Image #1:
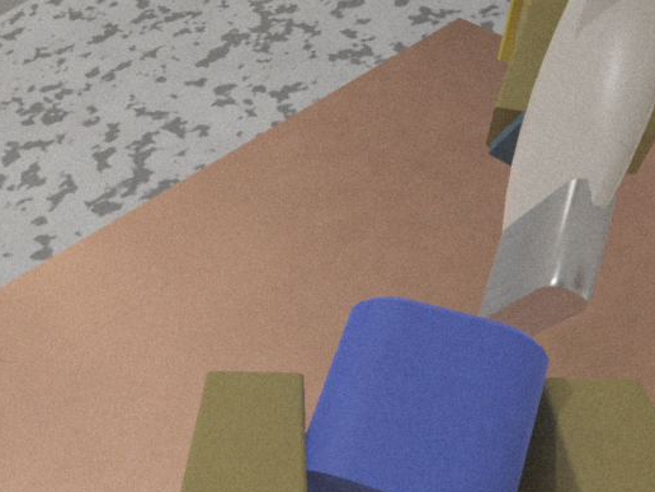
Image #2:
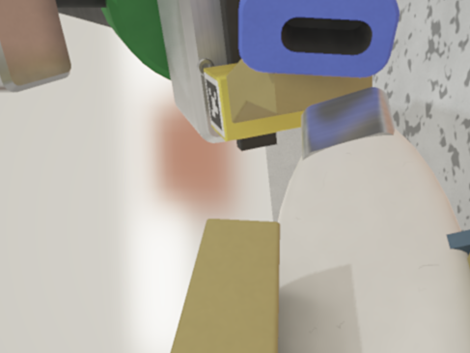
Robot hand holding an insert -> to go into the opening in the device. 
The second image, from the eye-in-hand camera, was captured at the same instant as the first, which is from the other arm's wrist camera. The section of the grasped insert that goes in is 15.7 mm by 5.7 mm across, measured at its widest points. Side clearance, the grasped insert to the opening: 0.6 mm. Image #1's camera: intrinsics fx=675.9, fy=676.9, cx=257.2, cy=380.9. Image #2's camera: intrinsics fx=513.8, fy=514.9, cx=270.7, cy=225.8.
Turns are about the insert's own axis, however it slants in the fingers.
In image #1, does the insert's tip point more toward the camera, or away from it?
toward
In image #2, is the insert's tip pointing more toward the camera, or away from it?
away
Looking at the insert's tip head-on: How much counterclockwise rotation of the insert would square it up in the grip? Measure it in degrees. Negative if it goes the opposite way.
23.7
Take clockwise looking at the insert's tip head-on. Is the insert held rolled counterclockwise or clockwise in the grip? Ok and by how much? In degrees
clockwise, 23.7°
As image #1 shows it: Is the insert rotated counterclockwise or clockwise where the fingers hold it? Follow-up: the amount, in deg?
clockwise, 23.7°
